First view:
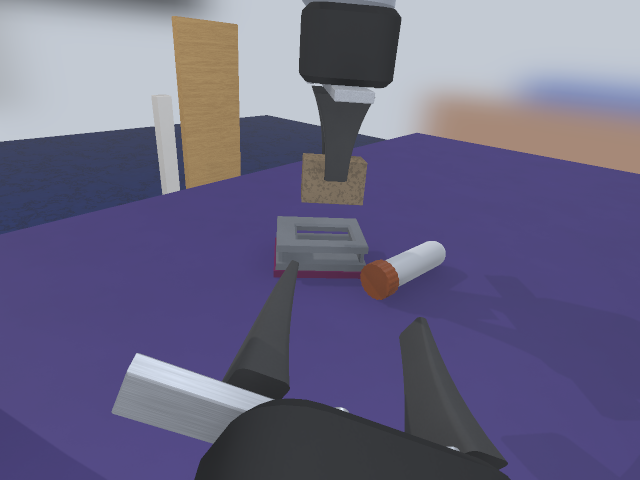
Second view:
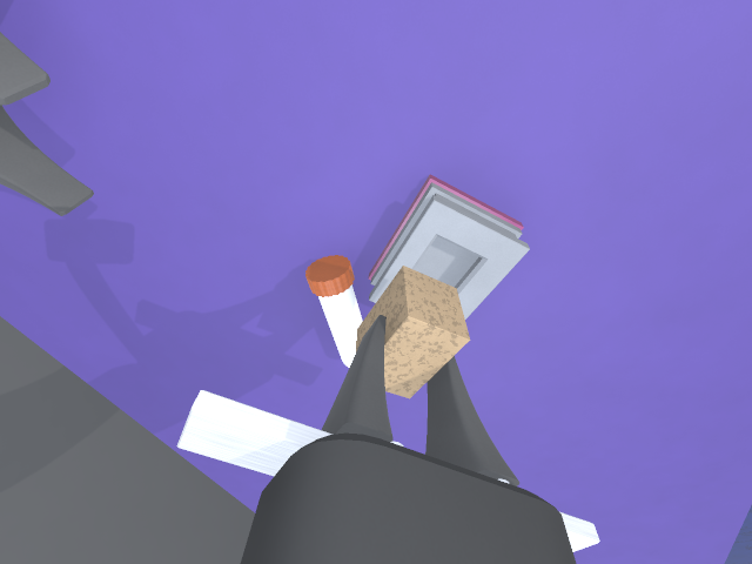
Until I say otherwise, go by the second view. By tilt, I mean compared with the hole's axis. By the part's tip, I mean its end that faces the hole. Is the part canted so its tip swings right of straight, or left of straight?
Left
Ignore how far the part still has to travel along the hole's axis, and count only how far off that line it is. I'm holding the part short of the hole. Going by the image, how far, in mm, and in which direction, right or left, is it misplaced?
17.9 mm, left
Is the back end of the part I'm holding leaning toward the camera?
No.
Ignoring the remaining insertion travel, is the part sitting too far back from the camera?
No.
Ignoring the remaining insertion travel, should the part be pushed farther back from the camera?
Yes.
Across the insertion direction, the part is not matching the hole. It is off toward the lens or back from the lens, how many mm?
Toward the lens, 11.7 mm.
